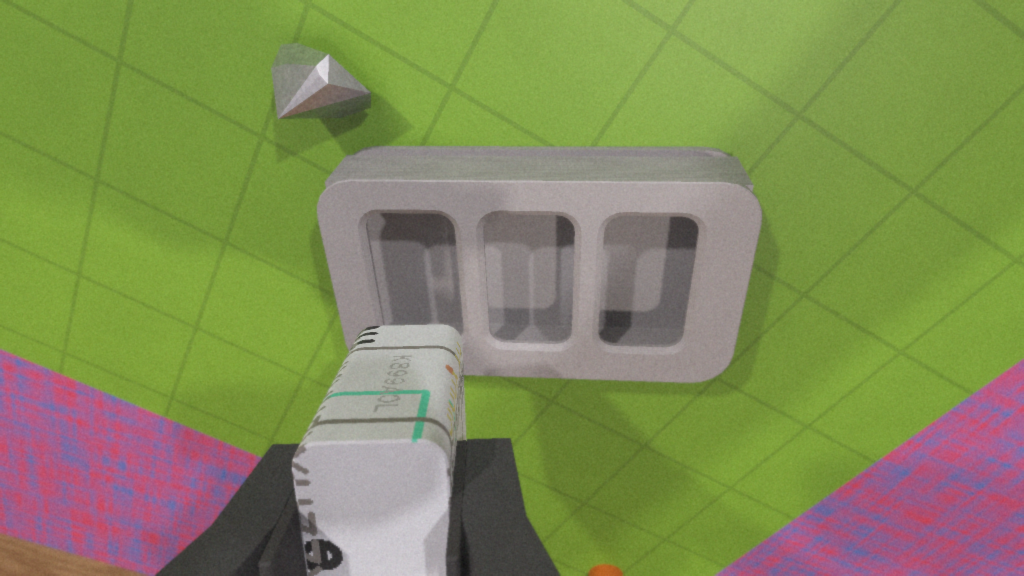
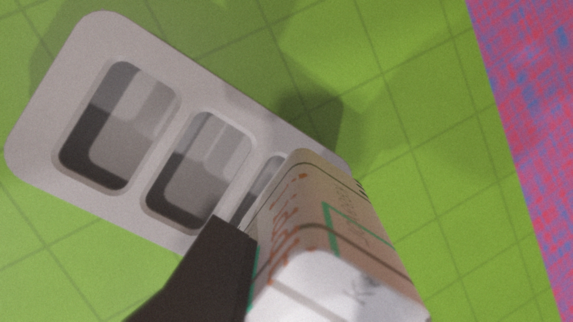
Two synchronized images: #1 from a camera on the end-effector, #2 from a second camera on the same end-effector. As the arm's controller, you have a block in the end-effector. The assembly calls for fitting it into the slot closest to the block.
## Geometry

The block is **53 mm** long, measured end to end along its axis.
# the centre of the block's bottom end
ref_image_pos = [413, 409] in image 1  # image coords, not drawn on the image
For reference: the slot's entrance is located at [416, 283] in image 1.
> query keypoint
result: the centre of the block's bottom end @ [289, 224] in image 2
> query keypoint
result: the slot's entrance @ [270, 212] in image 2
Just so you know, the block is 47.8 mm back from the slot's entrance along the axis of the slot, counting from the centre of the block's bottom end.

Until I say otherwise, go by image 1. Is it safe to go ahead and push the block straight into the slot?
No. Tilt the block's tail end 17° further from the camera, pivoting on its leading end. Shift the block 11.0 mm to the left and 3.8 mm nearer to the camera. Then push it straight in.
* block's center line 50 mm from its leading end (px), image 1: [381, 544]
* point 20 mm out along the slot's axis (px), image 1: [401, 320]
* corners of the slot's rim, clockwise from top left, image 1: [361, 215], [452, 216], [464, 344], [384, 341]
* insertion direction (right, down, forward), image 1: [0.08, -0.55, 0.83]
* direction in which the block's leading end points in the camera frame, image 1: [-0.03, -0.31, 0.95]
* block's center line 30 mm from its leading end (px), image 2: [289, 288]
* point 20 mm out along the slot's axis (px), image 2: [280, 227]
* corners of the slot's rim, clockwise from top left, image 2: [273, 151], [323, 181], [268, 270], [216, 244]
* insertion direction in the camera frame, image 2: [-0.24, -0.16, 0.96]
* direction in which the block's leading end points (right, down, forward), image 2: [0.01, -0.31, 0.95]
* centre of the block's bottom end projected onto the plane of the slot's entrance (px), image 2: [263, 188]
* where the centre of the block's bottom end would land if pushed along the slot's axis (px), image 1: [445, 303]

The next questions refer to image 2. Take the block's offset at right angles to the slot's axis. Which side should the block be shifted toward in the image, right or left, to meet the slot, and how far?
Right, 3.4 mm

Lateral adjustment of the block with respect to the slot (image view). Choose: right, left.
Right

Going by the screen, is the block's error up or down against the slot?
The error is up on the screen.

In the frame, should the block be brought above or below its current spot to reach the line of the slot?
Below
